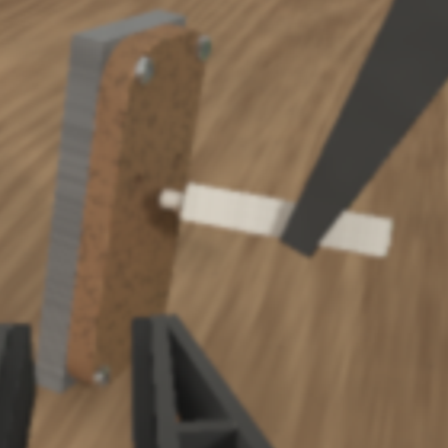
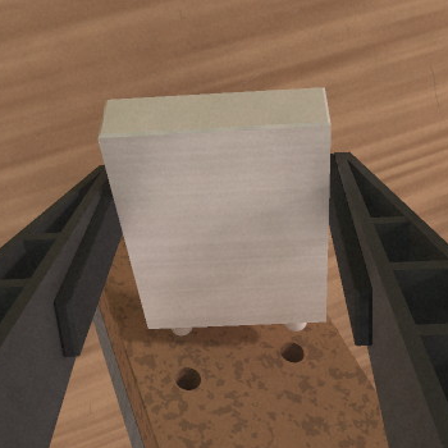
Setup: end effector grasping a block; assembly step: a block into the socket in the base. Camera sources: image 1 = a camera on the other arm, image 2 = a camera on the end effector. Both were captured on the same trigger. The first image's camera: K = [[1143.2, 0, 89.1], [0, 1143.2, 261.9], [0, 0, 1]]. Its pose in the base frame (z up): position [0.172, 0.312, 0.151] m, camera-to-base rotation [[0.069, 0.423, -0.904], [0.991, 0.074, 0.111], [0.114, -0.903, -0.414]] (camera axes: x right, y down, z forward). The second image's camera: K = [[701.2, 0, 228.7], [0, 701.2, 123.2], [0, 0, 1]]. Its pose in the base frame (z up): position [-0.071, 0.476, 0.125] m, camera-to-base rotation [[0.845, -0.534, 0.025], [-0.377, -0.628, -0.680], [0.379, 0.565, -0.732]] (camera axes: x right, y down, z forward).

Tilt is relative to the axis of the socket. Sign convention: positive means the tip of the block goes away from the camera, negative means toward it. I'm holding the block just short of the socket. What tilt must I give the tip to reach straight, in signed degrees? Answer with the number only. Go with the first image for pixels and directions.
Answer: 14
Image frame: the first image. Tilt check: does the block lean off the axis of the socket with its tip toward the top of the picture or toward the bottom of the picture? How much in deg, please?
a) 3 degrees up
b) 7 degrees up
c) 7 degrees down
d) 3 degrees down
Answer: c
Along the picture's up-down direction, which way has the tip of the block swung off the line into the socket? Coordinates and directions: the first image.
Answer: Downward
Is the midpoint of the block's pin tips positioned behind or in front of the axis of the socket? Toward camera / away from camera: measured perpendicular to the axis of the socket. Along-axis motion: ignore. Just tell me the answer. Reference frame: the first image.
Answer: behind
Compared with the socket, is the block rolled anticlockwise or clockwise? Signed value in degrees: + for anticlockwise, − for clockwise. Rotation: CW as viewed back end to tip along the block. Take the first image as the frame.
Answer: -23
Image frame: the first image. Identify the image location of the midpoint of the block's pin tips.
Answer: (167, 200)
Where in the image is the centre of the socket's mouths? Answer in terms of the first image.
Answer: (157, 173)
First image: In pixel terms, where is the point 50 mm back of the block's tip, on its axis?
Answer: (372, 237)
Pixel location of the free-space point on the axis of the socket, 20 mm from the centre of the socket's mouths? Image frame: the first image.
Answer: (231, 195)
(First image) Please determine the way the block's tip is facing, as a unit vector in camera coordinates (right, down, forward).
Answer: [-0.96, -0.19, 0.20]
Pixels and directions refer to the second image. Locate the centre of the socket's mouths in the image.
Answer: (241, 365)
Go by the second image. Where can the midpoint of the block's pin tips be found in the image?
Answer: (238, 325)
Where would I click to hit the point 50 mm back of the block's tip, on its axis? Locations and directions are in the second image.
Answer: (215, 126)
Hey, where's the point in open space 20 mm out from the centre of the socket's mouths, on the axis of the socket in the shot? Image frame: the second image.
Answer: (261, 291)
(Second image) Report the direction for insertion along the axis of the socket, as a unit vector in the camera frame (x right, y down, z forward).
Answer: [-0.16, 0.82, 0.55]
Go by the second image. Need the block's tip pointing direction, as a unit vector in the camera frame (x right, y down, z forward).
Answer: [0.08, 0.76, 0.65]
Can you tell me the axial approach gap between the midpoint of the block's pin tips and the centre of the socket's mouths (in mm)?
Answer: 4.1 mm
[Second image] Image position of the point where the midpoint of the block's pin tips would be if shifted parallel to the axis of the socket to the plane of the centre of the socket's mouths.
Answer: (235, 339)
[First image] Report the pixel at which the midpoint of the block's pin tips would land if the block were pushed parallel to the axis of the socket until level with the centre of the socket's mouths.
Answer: (152, 195)
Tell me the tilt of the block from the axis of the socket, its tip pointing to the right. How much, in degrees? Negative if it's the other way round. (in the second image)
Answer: +12
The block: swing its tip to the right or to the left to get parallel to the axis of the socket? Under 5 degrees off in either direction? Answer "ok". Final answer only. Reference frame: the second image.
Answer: left
